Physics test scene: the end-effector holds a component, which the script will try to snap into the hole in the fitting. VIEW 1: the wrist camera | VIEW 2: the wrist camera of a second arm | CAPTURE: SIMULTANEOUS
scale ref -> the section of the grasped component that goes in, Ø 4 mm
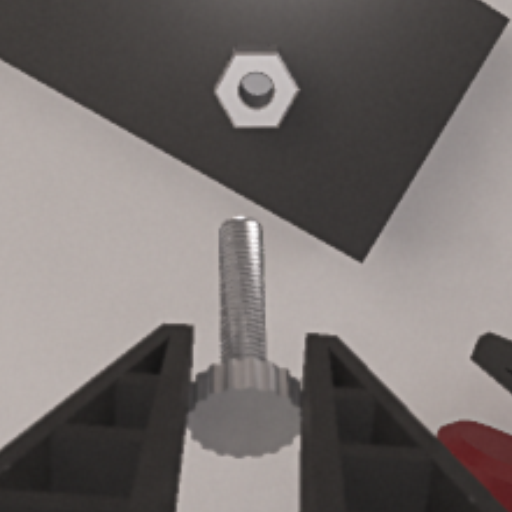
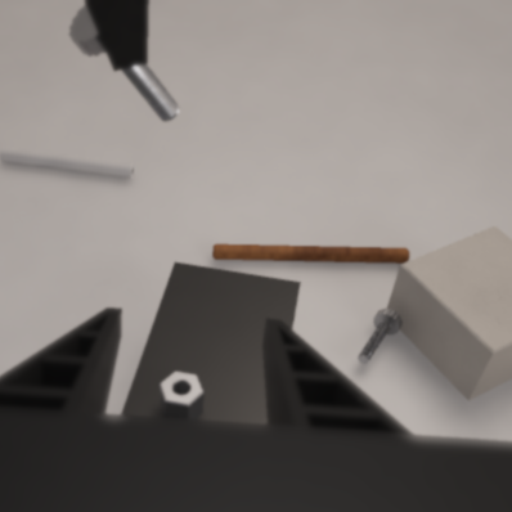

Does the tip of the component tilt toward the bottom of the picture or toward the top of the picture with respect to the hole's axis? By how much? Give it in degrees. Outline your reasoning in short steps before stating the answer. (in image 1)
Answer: Tip at (240, 229)
20 mm back along its center line: (244, 405)
If it were straight, that would be at (234, 288)
The difference has a component of 129.4 px toward the bottom of the picture
At about 12.05 px/mm, that's 129.4 / 12.05 = 10.7 mm
Its tail end leans asin(10.7 / 20) = 32° that way, so its tip points toward the top of the picture
Answer: up, 32°

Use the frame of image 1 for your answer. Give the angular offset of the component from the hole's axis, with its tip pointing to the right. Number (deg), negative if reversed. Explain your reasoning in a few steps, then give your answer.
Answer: Tip at (240, 229)
20 mm back along its center line: (244, 405)
If it were straight, that would be at (234, 288)
The difference has a component of 8.4 px to the right
At about 12.6 px/mm, that's 8.4 / 12.6 = 0.7 mm
Its tail end leans asin(0.7 / 20) = 2° that way, so its tip points to the left
Answer: -2

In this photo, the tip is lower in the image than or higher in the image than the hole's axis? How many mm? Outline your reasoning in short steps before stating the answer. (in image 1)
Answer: Tip at (240, 229), hole at (256, 91)
Gap along the axis ≈ 79.5 mm
Pushed straight in, it lands at (255, 100)
Its miss has a component of 9.9 px toward the bottom of the picture
Scale that way ≈ 7.32 px/mm
Offset = 9.9 / 7.32 = 1.4 mm
Answer: lower, 1.4 mm

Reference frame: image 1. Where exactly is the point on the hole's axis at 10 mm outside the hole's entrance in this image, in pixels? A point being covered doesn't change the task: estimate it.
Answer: (255, 101)

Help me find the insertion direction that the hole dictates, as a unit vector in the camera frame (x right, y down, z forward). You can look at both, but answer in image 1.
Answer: [0.00, -0.36, 0.93]

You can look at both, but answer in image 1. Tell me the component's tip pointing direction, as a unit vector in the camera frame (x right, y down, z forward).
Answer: [-0.03, -0.81, 0.59]

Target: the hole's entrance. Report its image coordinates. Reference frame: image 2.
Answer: (181, 387)

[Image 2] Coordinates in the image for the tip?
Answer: (170, 113)

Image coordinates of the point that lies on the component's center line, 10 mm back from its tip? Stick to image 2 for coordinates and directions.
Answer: (138, 72)

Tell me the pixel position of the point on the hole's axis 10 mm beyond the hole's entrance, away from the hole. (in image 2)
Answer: (181, 363)

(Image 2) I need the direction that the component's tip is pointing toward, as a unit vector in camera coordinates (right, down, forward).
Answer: [0.49, 0.38, 0.79]

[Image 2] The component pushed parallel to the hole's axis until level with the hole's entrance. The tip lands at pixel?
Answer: (176, 388)
